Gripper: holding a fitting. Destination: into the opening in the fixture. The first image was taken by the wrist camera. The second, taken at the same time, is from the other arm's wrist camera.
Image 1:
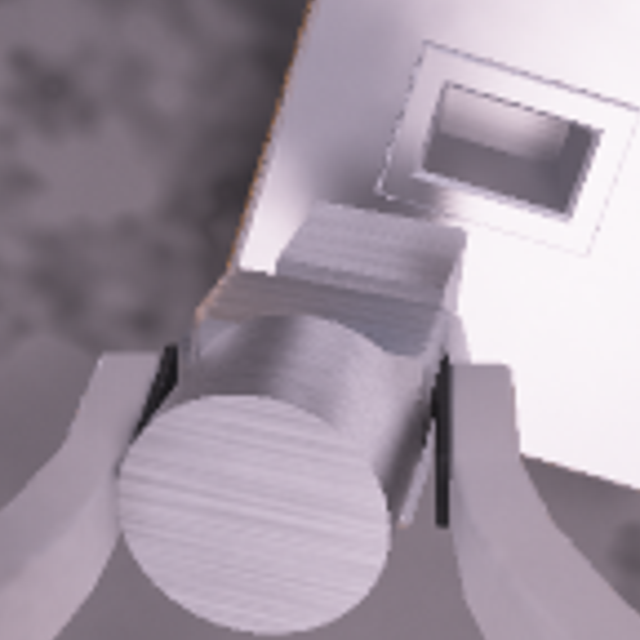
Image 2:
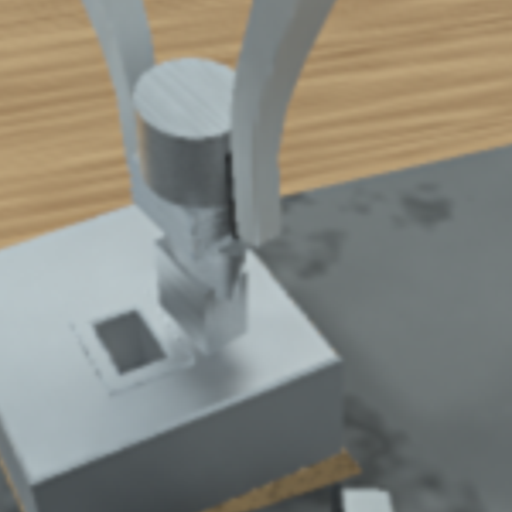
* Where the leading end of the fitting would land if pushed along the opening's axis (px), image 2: [205, 344]
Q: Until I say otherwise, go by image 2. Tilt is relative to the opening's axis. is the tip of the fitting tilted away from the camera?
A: yes
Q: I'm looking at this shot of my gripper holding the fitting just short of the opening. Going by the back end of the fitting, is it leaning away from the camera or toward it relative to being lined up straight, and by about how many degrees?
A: Toward the camera, 9°
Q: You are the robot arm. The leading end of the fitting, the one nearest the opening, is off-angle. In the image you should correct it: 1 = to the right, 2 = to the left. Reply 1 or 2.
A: 1
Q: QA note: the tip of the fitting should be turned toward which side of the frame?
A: Right
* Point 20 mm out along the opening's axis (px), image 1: [516, 218]
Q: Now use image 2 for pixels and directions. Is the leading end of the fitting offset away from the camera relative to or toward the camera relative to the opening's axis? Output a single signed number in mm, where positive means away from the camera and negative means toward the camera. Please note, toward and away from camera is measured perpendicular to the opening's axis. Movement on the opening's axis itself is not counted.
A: -5.2
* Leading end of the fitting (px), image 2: [202, 320]
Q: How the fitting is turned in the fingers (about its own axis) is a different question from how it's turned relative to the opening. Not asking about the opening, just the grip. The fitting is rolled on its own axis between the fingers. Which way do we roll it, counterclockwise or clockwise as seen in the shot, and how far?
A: Counterclockwise, 7°
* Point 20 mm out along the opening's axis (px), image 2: [117, 266]
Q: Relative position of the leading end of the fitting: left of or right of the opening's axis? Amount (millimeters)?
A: Right, 15.8 mm
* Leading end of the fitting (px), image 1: [388, 255]
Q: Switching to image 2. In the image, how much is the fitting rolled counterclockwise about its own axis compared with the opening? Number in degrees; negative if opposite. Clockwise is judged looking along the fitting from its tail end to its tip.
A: 10
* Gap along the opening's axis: 6.8 mm
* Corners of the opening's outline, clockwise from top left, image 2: [91, 322], [136, 306], [168, 354], [121, 372]
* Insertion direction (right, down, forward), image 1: [0.04, -0.26, 0.97]
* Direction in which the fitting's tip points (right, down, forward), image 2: [0.03, 0.68, 0.73]
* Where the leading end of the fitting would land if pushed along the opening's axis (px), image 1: [389, 232]
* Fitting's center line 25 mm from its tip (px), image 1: [343, 340]
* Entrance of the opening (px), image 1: [507, 153]
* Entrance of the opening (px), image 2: [129, 338]
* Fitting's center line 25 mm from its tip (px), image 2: [199, 238]
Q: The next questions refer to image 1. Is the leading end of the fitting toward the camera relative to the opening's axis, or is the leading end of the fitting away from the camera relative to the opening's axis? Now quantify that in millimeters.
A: Away, 9.4 mm
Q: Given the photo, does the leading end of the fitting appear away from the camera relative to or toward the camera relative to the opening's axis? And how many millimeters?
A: Away, 9.4 mm
